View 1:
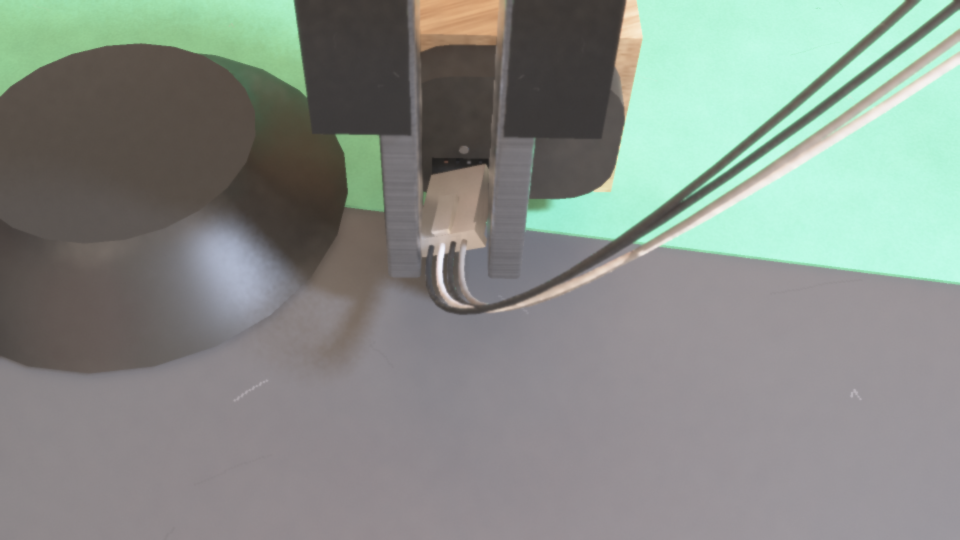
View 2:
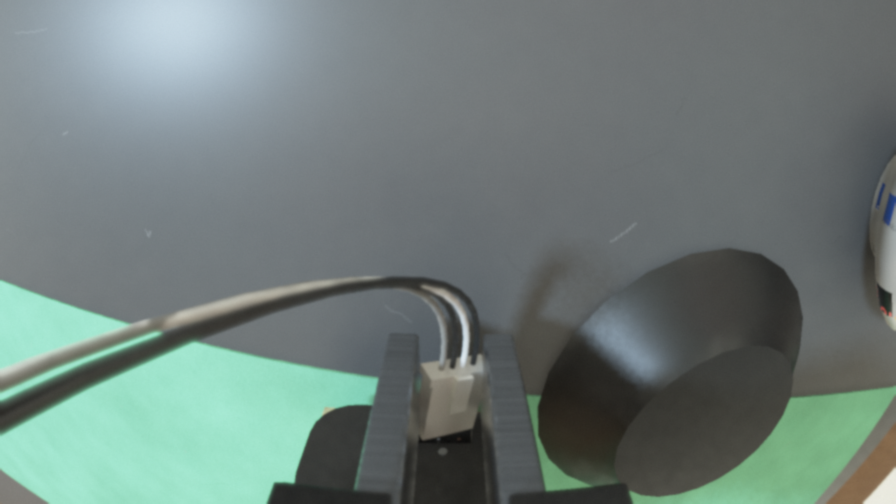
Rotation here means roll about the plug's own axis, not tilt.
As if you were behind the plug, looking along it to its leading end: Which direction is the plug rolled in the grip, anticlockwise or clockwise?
anticlockwise
